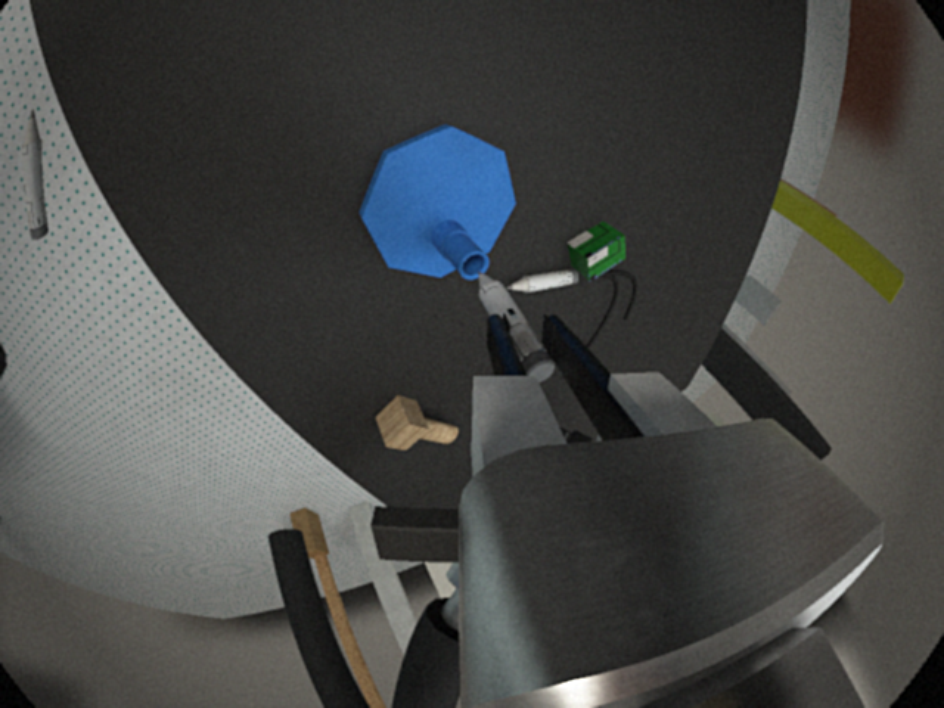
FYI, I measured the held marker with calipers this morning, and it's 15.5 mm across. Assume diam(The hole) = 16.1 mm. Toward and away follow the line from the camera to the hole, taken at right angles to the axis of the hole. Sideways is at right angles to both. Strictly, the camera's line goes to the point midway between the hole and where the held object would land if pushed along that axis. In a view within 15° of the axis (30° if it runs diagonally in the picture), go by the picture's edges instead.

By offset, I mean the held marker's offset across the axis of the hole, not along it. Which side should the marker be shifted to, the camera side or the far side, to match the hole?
The far side, 3 mm.
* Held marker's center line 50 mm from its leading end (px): (511, 324)
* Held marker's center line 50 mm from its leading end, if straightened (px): (521, 321)
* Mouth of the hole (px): (474, 266)
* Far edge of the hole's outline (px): (480, 272)
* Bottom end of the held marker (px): (479, 272)

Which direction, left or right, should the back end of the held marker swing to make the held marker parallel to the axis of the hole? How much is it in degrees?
Right, 6°

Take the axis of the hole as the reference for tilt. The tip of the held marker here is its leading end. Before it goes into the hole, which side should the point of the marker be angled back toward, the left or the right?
It should be angled back toward the left.
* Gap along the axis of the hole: 11 mm
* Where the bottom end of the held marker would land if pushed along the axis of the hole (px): (471, 264)
